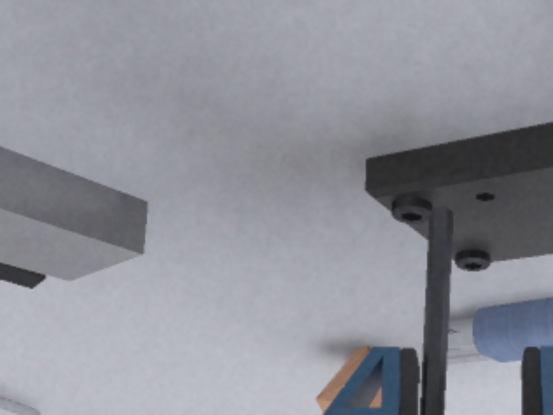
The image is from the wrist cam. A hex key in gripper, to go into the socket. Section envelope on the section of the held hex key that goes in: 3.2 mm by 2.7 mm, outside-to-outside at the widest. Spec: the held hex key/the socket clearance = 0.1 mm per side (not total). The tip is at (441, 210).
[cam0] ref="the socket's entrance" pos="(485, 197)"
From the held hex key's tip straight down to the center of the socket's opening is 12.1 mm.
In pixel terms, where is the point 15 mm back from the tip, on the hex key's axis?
(436, 324)
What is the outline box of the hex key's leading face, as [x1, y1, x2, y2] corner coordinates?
[430, 206, 453, 214]
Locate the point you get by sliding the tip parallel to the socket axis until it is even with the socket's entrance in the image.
(443, 123)
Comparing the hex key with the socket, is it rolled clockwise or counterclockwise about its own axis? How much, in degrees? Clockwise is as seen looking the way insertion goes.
Hard to tell from this view: probably between 35° clockwise and 1° clockwise. A closer look or another angle would help.
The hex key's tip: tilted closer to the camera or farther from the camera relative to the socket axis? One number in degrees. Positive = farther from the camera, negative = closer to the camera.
-4
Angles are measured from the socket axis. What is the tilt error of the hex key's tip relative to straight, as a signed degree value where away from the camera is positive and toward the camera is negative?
-4°
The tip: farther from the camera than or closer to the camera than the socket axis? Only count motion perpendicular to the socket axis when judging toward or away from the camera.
closer
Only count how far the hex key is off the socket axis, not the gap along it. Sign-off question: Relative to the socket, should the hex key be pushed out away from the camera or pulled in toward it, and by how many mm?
Out away from the camera, 22.5 mm
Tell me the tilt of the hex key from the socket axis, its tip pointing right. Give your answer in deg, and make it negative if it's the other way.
+1
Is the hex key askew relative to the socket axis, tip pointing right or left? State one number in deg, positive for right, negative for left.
+1
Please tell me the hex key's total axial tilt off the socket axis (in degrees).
4
